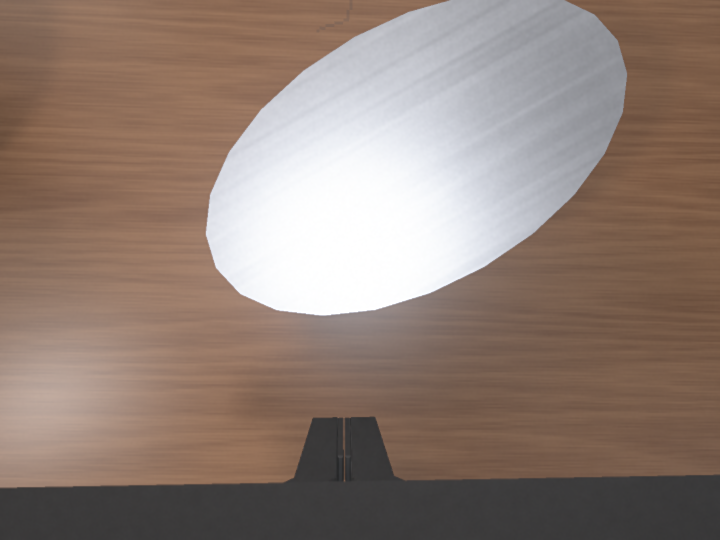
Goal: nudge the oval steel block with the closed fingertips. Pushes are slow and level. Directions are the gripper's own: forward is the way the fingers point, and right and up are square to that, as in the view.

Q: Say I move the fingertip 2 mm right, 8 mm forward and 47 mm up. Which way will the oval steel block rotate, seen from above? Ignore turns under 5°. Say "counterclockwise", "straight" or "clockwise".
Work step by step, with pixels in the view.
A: The push goes from (344, 443) to (350, 232).
In the view, it goes mostly up.
The center of mass is at (405, 173). Projected to the push's height, it's at (402, 178).
The push's line passes left of the center of mass.
Pushing up, left of the center of mass, turns it clockwise.
Answer: clockwise

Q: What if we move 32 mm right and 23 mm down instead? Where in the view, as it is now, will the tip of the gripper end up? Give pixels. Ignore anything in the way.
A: (481, 530)
